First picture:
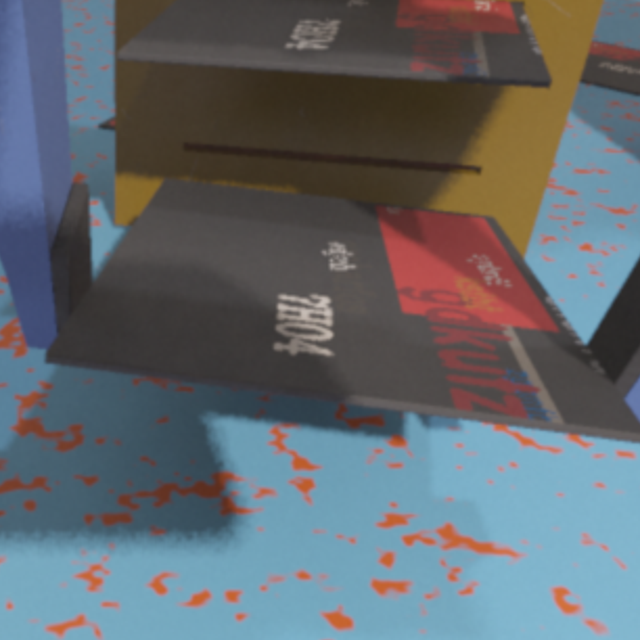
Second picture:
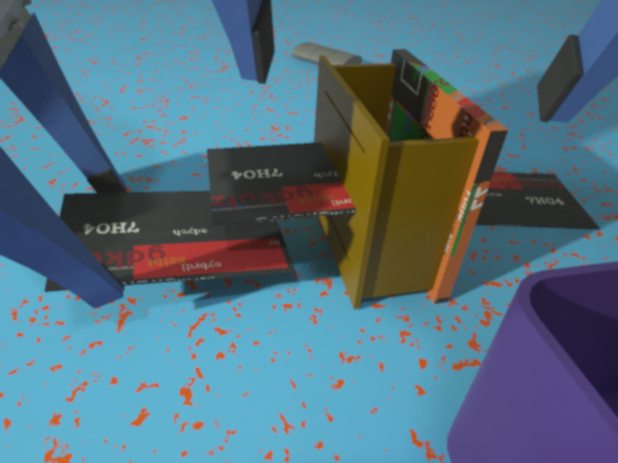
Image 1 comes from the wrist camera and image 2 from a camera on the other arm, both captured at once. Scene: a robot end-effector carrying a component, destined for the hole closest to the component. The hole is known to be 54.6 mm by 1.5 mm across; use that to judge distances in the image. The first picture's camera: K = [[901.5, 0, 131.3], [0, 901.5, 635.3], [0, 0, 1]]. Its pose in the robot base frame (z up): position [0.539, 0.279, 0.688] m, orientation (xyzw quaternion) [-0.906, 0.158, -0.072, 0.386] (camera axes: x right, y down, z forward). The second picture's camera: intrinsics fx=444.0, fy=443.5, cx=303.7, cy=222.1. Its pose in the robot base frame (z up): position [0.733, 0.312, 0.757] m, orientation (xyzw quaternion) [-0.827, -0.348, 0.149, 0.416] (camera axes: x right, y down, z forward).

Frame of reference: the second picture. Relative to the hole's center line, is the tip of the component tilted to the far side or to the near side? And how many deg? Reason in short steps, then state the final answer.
If it were straight, the component would be seen about 82° from end-on
It's seen about 75° from end-on
Its tail end leans 82 - 75 = 7° to the near side, so its tip points to the far side
Answer: Far side, 7 degrees
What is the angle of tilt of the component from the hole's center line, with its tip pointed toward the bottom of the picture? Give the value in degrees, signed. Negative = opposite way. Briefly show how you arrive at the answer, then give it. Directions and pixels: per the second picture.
Tip at x=279, y=226
50 mm back along its center line: x=157, y=232
If it were straight, that would be at x=158, y=238
The difference has a component of 5.9 px toward the top of the picture
At about 2.47 px/mm, that's 5.9 / 2.47 = 2.4 mm
Its tail end leans asin(2.4 / 50) = 3° that way, so its tip points toward the bottom of the picture
Answer: 3
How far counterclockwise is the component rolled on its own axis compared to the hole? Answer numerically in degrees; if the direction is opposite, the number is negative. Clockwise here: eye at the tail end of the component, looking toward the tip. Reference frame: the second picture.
-3
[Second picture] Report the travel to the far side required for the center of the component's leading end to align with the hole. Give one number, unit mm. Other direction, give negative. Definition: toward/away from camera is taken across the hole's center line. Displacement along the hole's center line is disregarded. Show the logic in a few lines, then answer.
The second picture: tip at x=279, y=226, hole at x=331, y=220
The first picture: tip at x=326, y=199, hole at x=328, y=158
Let g be the gap along the axis, d the offset away from the second picture's camera, and s the offset downward in the second picture
s ≈ 0.6 mm
In the second picture it looks 22.9 mm out along the axis: 0.97 g + 0.25 d = 22.9
In the first picture it looks 1.5 mm across the axis (right is positive): -0.69 d + 0.72 s = 1.5
Solving: g = 24.0 mm, d = -1.5 mm
Answer: 1.5
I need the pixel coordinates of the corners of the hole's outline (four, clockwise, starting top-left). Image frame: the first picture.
x=187, y=142, x=477, y=165, x=475, y=174, x=187, y=151
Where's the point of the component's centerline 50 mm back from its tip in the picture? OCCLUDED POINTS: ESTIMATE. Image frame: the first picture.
x=331, y=285
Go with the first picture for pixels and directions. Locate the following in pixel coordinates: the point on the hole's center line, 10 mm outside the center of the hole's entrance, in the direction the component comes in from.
x=323, y=175
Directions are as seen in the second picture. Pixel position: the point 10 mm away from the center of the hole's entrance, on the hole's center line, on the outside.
x=310, y=222
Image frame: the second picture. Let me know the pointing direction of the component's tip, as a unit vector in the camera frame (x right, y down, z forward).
[0.95, -0.04, 0.32]
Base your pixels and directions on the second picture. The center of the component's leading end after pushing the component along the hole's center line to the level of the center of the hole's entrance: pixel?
x=332, y=221
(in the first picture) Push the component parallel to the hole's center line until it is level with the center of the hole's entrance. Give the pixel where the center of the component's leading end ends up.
x=337, y=156
